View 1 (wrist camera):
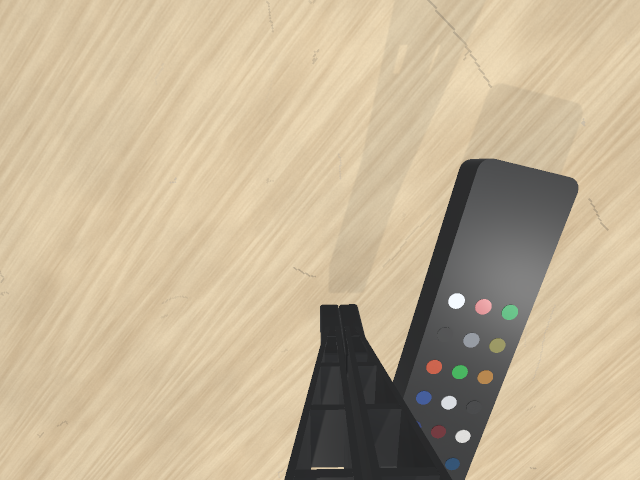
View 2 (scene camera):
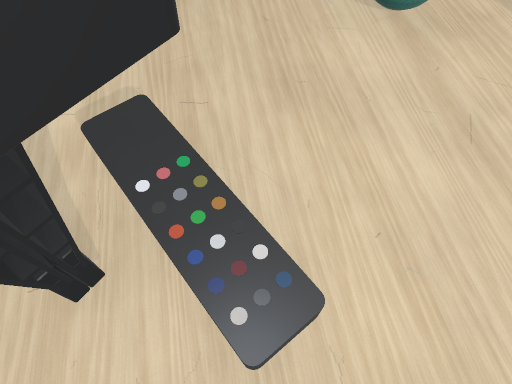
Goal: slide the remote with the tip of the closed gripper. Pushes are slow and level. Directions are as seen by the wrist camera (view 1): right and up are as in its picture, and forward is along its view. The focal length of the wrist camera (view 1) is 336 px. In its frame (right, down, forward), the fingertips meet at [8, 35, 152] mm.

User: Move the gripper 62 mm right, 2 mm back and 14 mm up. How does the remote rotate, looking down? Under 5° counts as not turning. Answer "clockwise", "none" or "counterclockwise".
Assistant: clockwise

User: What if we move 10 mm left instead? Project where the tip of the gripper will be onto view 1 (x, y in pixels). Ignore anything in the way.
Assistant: [316, 316]

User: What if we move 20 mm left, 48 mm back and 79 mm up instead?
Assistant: [282, 95]

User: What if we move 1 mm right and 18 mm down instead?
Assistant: [340, 357]
